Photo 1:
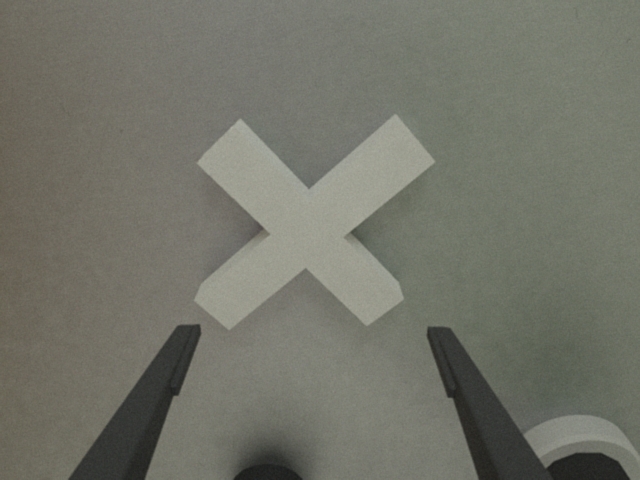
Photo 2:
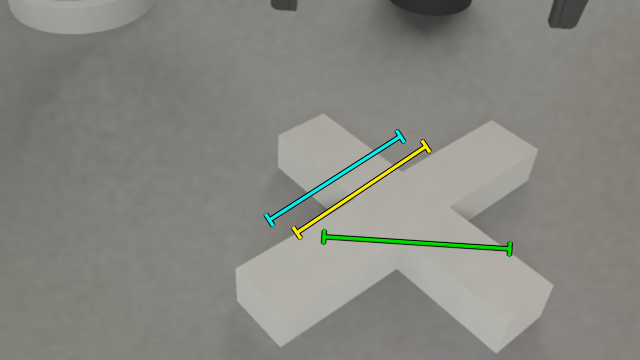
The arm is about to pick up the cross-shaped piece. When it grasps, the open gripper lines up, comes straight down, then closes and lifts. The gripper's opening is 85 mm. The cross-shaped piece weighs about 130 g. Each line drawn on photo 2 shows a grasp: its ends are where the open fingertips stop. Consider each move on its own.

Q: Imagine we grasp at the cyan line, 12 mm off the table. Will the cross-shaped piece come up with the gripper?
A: Yes

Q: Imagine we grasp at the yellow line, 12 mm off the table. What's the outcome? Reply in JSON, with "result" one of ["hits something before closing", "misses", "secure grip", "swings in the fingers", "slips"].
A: {"result": "secure grip"}
